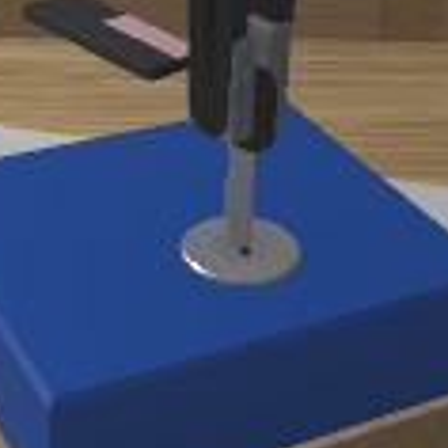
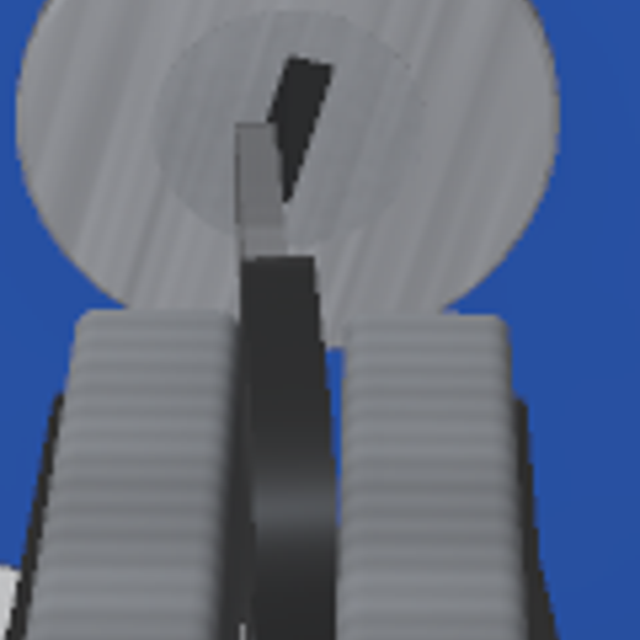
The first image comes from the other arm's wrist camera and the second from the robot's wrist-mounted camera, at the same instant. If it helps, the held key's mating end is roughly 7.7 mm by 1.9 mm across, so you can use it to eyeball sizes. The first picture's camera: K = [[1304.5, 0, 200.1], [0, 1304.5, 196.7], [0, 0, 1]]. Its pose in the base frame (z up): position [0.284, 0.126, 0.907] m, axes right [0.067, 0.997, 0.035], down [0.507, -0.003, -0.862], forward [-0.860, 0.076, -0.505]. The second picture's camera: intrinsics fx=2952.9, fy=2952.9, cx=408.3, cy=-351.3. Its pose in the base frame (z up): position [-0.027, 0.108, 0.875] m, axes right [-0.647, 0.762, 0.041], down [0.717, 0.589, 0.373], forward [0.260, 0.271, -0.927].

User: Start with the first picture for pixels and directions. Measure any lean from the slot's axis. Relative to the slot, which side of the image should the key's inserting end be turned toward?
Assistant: Left
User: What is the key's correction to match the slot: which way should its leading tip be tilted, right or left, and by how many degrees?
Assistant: Left, 2 degrees
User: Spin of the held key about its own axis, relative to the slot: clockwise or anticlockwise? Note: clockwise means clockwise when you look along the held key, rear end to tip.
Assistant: anticlockwise
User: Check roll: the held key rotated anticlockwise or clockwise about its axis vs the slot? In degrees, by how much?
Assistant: 16° anticlockwise
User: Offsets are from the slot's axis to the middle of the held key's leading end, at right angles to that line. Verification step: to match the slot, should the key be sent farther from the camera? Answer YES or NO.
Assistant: YES
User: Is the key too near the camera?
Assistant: Yes
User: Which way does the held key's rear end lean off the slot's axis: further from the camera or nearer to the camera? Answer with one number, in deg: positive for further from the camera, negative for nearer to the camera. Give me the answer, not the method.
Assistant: 5
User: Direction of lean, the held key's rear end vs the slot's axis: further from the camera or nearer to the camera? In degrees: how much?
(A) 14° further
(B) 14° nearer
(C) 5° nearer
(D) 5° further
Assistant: D
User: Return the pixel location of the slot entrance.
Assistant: (240, 246)
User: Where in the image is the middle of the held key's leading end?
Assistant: (236, 248)
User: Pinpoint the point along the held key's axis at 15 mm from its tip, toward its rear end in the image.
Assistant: (237, 189)
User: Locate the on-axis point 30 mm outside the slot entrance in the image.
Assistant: (247, 130)
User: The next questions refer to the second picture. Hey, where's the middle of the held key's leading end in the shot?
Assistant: (253, 143)
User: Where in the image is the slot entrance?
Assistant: (288, 129)
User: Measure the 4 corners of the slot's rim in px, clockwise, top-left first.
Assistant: (288, 54), (335, 65), (289, 203), (242, 192)
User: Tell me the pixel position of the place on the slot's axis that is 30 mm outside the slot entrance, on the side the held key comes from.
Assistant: (291, 515)
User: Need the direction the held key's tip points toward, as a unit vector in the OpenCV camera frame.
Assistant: [-0.08, -0.29, 0.95]
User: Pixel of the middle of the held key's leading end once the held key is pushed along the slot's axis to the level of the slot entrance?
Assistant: (253, 140)
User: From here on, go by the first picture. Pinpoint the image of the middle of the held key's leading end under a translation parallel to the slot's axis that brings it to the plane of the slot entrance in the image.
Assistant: (236, 249)
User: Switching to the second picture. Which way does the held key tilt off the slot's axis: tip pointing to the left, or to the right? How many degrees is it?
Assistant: 2° left
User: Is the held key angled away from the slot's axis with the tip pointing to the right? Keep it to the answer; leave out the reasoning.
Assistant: no
